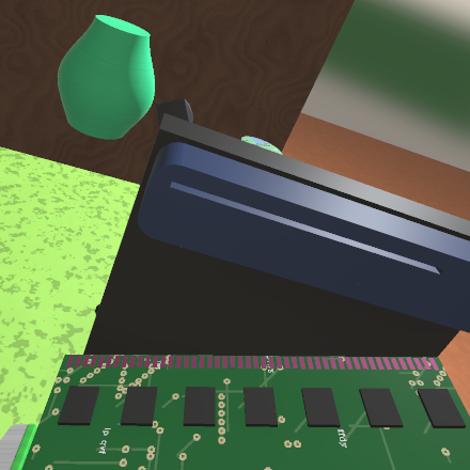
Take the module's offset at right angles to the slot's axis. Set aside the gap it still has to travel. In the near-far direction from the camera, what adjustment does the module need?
Move it nearer the camera.

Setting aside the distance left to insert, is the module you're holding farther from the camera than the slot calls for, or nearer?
Farther

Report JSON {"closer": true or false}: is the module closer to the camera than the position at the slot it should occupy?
{"closer": false}

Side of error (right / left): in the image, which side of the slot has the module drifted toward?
Left

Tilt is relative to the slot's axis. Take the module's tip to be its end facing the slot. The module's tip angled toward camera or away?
toward

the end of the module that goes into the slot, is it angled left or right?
right

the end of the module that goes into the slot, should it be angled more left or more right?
left

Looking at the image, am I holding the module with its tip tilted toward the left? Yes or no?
No

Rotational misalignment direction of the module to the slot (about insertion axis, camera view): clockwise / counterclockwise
counterclockwise
